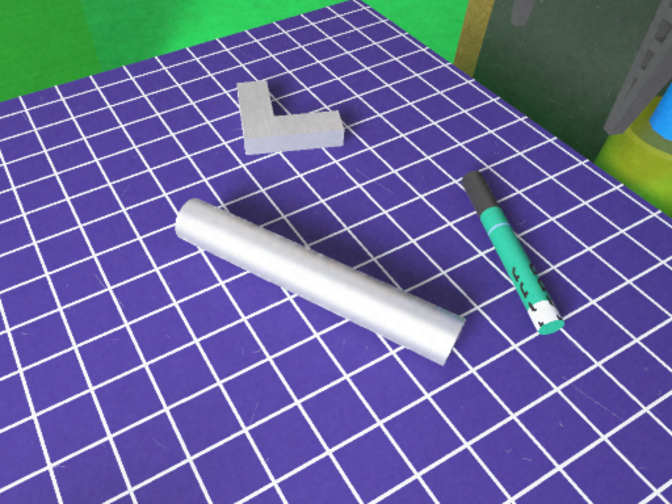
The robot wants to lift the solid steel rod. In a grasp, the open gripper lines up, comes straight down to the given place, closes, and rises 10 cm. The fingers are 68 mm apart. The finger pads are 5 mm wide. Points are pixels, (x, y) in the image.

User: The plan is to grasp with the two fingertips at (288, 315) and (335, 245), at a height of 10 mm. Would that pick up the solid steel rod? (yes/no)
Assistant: yes
